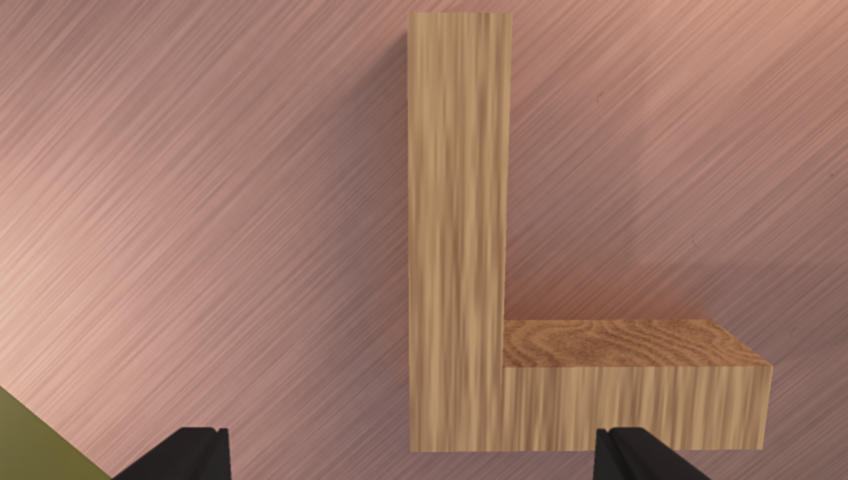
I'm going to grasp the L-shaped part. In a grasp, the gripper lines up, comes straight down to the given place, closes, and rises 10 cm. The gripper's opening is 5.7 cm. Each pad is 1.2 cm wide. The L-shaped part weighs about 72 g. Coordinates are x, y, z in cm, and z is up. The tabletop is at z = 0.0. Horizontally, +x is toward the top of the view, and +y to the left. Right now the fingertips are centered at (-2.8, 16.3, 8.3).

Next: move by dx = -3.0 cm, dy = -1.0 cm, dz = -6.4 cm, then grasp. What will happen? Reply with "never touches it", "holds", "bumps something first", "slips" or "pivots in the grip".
bumps something first

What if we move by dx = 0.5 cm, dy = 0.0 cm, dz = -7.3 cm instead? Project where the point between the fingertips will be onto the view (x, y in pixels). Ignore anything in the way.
(413, 293)

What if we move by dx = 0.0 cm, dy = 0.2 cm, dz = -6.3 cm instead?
(407, 322)

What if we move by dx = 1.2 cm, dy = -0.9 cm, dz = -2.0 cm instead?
(460, 341)

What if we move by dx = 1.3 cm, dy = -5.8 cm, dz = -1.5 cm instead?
(738, 347)
